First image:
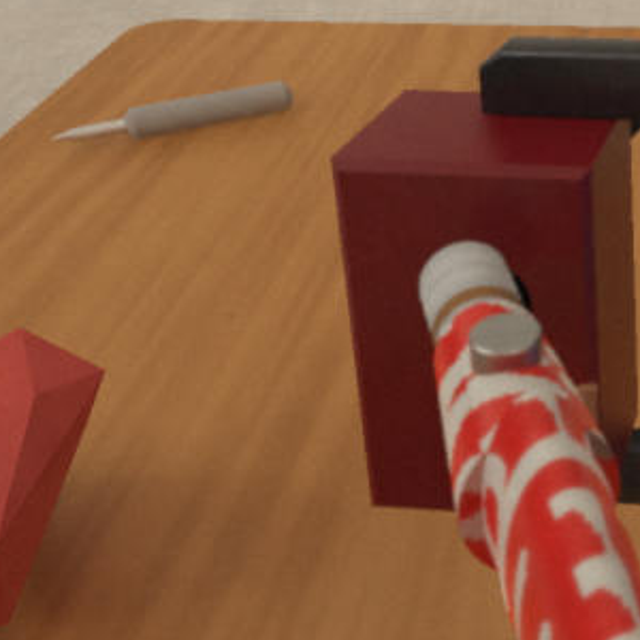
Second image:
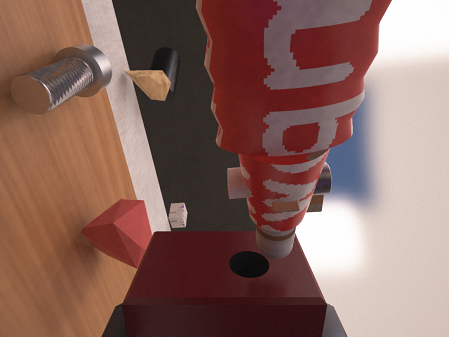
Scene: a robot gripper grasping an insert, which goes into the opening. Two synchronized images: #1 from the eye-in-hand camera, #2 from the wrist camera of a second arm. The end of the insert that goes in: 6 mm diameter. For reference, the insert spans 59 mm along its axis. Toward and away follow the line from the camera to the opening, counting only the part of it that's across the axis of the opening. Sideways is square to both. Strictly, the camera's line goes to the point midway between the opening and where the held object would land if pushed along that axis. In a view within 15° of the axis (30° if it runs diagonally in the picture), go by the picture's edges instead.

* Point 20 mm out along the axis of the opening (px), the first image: x=386, y=469
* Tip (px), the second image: x=274, y=242
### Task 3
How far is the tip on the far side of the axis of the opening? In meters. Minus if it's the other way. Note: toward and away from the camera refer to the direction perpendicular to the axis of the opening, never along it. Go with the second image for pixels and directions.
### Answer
0.0007
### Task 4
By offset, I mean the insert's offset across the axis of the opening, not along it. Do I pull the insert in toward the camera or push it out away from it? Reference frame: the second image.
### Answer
Pull it in toward the camera, 0.7 mm.
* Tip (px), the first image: x=463, y=279
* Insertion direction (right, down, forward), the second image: [0.00, 0.94, 0.34]
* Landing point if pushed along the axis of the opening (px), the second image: x=272, y=263
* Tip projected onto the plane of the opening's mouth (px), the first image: x=481, y=252
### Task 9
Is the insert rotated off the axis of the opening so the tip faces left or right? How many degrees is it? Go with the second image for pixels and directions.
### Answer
Right, 1 degree
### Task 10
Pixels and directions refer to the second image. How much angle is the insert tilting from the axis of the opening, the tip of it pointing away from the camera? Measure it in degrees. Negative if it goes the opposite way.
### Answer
27
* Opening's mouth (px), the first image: x=485, y=302
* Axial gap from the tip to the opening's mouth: 0.0042 m
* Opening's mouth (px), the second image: x=249, y=263
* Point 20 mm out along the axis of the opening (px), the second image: x=253, y=150
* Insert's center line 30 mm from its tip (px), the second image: x=288, y=69
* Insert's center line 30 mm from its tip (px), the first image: x=576, y=602
